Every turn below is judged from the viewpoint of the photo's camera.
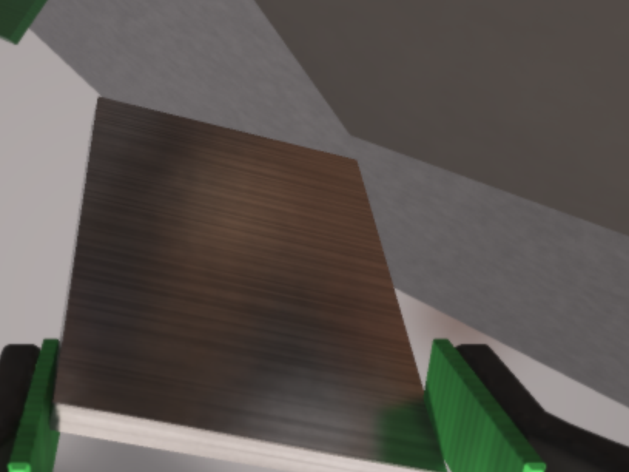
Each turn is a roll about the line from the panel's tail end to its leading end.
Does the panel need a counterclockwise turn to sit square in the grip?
yes
